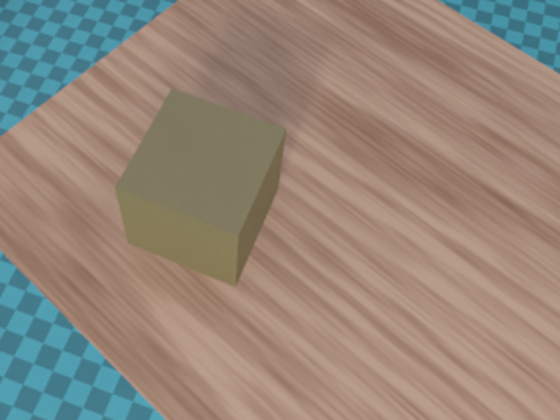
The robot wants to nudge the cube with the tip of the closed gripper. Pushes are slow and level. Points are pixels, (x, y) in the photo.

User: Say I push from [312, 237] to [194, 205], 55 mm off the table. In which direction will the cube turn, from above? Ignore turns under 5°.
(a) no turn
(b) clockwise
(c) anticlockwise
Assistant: b
